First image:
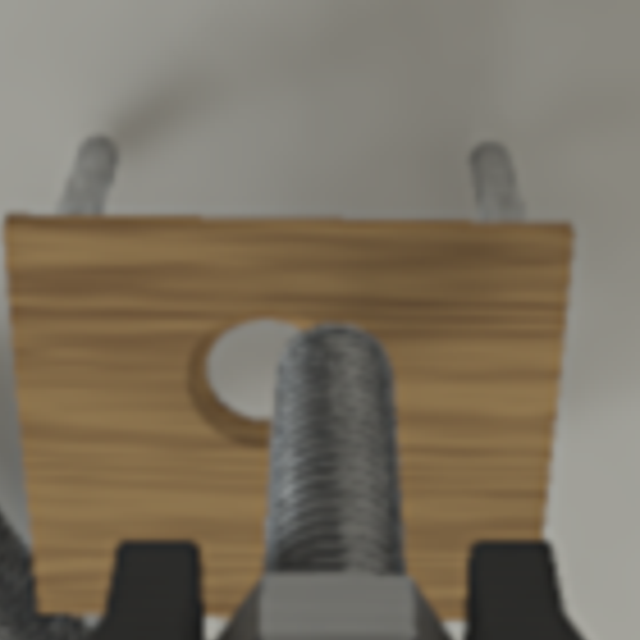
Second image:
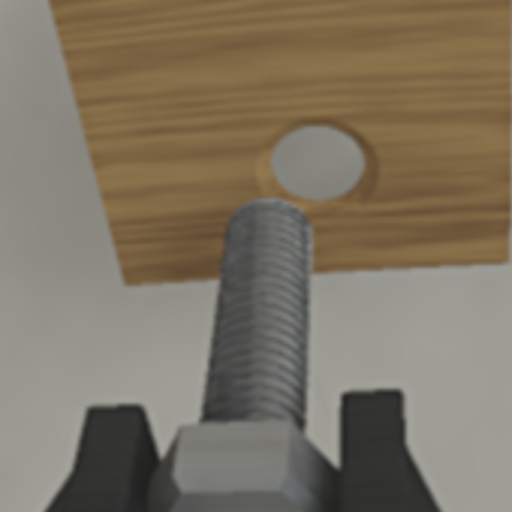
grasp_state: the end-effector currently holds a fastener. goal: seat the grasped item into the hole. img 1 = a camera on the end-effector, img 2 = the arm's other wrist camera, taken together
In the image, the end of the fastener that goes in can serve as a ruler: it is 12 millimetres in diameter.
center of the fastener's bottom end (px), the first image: x=334, y=371
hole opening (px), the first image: x=266, y=380
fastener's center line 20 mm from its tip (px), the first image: x=334, y=486
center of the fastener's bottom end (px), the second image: x=269, y=231
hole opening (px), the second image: x=317, y=171
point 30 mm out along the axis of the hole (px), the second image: x=314, y=312
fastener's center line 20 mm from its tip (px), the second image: x=261, y=327
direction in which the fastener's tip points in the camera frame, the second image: [0.13, -0.70, 0.70]
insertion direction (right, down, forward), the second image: [0.13, -0.70, 0.70]
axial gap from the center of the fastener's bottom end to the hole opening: 6.3 mm
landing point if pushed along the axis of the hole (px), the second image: x=271, y=205
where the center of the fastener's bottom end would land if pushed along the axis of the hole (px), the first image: x=334, y=340
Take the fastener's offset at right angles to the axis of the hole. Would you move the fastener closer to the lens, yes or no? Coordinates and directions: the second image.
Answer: Yes
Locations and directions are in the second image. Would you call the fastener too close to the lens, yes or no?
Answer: No
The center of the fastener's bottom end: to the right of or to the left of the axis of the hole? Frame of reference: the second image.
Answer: left
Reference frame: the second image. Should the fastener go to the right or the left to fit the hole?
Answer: It should go to the right.
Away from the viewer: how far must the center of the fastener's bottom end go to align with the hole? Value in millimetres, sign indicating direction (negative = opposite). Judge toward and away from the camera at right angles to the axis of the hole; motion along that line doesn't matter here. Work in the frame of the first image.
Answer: 5.2
